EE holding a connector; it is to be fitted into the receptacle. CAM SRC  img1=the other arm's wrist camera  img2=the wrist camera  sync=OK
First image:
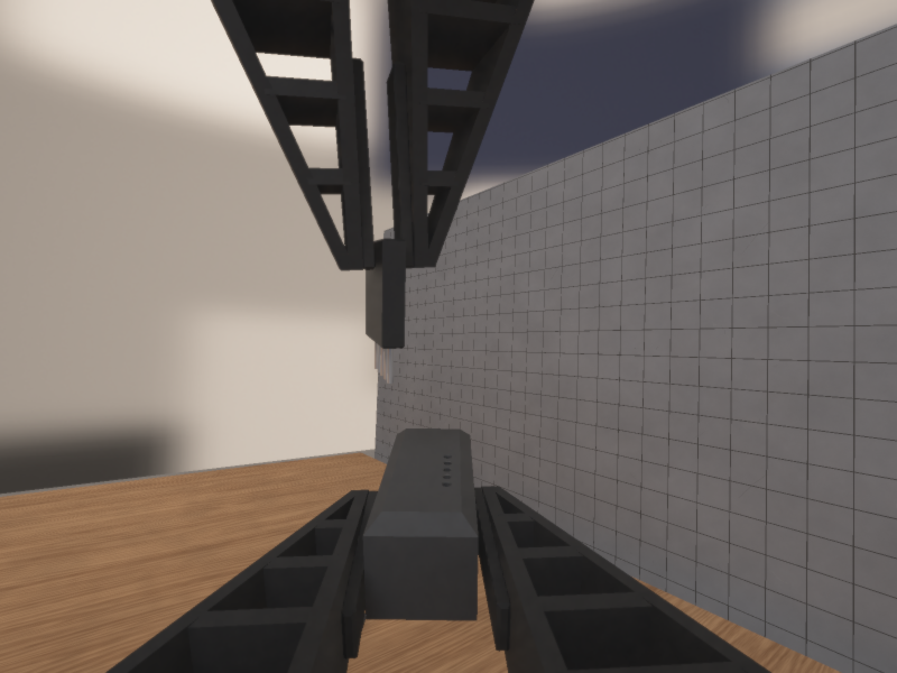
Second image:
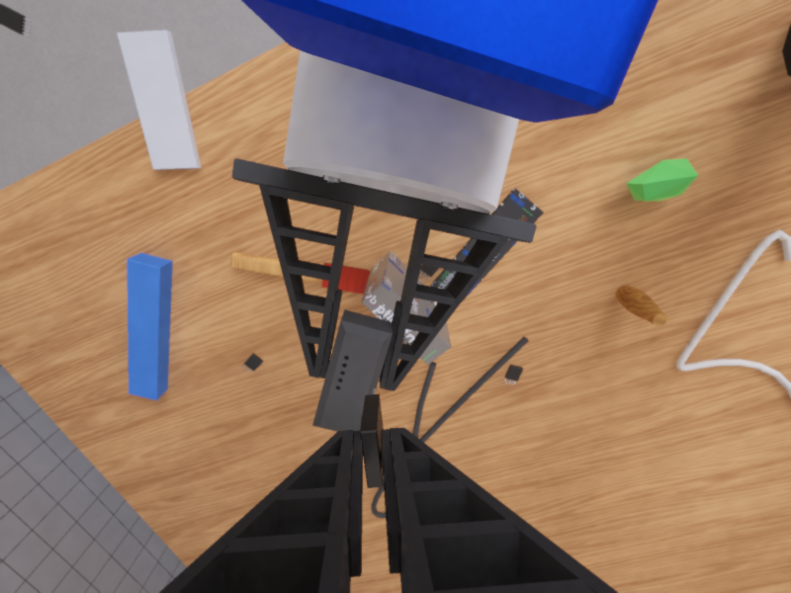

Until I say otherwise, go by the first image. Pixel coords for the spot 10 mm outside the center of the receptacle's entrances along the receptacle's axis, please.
(447, 415)

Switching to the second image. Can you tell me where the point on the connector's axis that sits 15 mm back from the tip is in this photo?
(373, 440)

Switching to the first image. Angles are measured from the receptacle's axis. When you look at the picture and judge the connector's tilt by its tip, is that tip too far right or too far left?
The tip is too far left.

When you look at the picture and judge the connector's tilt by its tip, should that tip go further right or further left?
The tip should go further right.

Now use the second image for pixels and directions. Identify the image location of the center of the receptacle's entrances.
(342, 373)

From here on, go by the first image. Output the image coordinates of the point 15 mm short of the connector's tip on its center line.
(383, 285)

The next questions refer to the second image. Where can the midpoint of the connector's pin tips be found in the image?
(376, 407)

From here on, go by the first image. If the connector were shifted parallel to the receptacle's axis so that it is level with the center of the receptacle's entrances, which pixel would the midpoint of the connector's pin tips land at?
(385, 470)

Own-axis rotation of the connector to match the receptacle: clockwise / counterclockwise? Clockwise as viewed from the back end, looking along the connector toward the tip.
clockwise

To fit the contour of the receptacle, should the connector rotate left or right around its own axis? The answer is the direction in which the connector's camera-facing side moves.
left

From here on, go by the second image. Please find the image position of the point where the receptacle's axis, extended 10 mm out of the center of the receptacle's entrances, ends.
(339, 387)

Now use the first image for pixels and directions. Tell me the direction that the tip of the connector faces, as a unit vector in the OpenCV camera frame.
[-0.03, 0.99, 0.15]

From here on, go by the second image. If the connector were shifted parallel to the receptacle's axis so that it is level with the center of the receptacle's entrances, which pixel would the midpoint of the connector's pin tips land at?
(376, 380)

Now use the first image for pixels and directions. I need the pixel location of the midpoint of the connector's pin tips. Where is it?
(383, 375)

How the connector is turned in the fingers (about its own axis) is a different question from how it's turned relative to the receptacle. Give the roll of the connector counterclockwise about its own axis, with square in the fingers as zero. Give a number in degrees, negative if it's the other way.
+5

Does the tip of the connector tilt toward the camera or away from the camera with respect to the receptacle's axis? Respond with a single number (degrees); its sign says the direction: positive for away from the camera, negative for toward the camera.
-1

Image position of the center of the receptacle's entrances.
(447, 469)
